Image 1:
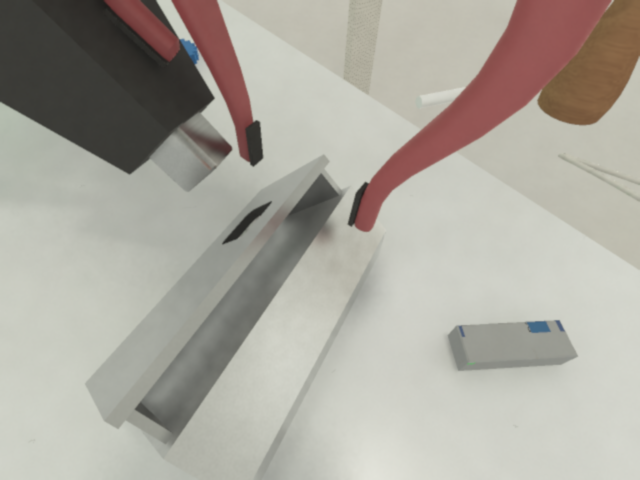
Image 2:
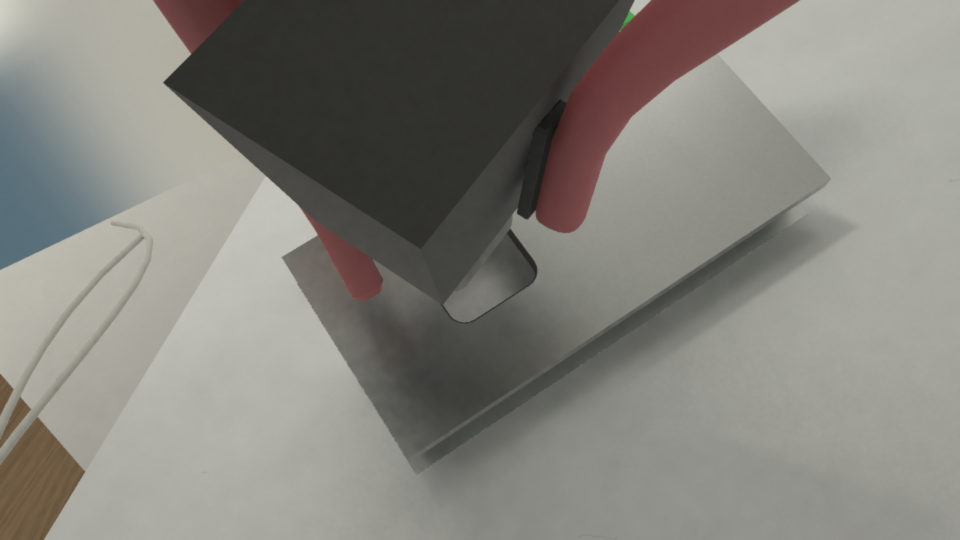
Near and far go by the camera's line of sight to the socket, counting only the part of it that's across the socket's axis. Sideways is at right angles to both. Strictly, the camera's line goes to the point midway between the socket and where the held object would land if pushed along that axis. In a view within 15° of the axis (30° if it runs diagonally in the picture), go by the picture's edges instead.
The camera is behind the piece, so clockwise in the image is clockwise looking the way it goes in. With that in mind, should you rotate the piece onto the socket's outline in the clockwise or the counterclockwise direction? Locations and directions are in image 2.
Rotate it in the clockwise direction.
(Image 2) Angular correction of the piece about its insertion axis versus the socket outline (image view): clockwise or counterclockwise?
clockwise
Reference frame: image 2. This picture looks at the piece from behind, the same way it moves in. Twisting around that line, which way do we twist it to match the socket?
Clockwise.
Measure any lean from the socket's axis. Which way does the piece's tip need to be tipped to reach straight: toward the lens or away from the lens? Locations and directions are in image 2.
Away from the lens, by 2°.
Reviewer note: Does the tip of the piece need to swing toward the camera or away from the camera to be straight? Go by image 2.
The tip needs to swing 2° away from the camera.
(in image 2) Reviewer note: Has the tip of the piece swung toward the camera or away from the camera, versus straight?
The tip has swung 2° toward the camera.
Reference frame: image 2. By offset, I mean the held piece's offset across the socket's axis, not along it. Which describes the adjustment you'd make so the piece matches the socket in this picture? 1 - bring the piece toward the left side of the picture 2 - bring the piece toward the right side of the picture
2
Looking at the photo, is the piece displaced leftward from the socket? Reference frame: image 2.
Yes
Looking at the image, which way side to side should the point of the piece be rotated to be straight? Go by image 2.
Right
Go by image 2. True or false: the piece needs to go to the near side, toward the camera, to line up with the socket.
False
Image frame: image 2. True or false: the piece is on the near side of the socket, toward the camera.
True
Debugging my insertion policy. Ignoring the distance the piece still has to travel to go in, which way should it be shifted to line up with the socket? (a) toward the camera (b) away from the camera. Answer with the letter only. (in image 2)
b
